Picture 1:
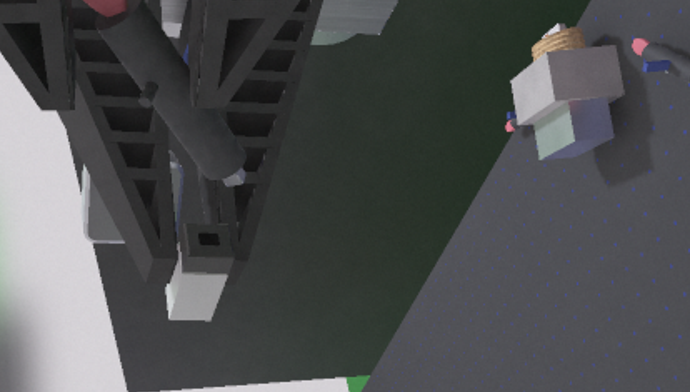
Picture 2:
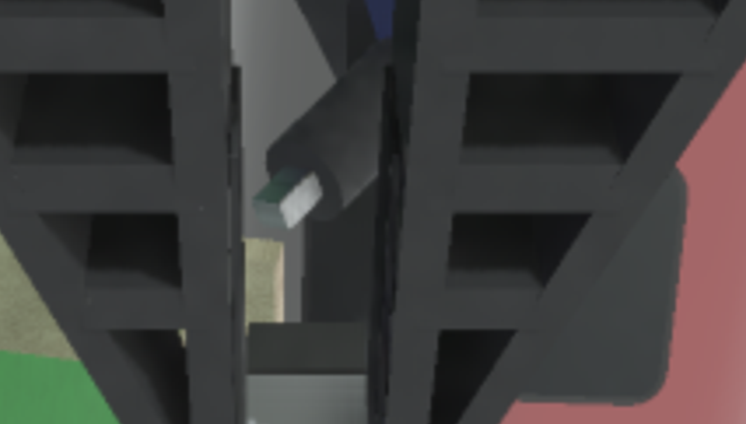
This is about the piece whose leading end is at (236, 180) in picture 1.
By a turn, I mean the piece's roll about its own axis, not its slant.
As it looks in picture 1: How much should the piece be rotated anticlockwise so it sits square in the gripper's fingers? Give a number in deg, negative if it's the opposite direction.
+23

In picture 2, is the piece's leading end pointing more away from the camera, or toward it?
toward

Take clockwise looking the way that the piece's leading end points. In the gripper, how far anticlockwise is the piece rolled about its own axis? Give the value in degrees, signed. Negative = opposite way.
-23
